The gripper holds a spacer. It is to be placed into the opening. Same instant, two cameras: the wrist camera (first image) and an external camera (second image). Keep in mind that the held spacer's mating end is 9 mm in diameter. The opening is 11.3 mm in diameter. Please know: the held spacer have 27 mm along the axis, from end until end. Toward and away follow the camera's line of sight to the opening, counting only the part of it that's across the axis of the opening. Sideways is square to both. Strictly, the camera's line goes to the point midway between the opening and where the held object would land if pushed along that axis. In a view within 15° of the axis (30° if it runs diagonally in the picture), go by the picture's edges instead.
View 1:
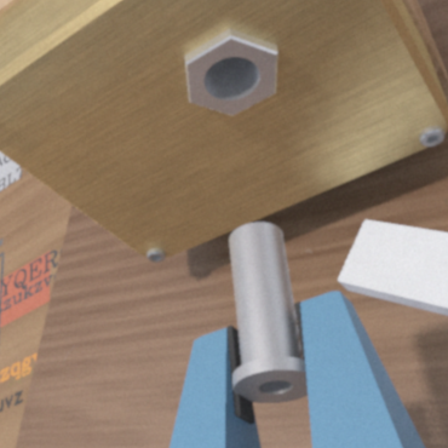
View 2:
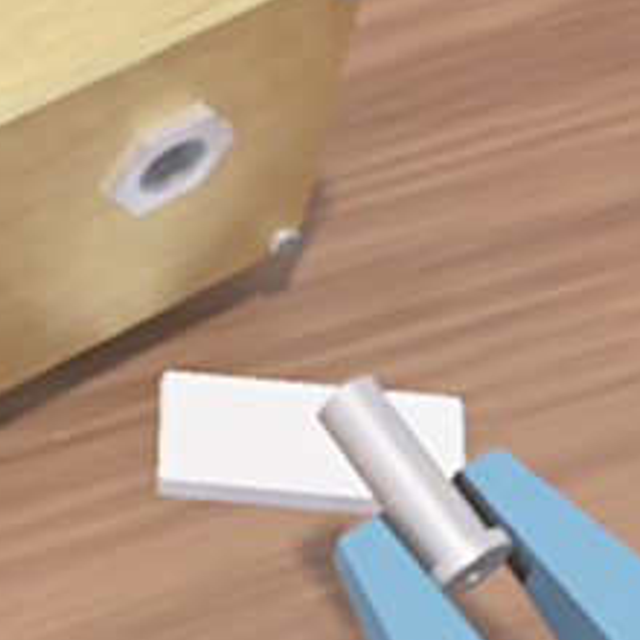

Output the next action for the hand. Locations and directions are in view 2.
It's lined up and straight, so guide it straight in.
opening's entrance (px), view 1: [231, 79]
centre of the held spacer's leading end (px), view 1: [255, 238]
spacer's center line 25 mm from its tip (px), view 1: [273, 375]
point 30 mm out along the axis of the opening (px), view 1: [245, 193]
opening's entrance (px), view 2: [172, 166]
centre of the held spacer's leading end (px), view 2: [344, 398]
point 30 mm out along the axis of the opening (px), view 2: [298, 338]
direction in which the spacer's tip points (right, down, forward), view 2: [-0.51, -0.68, 0.53]
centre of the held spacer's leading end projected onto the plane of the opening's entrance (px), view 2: [175, 167]
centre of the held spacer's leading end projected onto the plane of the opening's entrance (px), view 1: [235, 79]
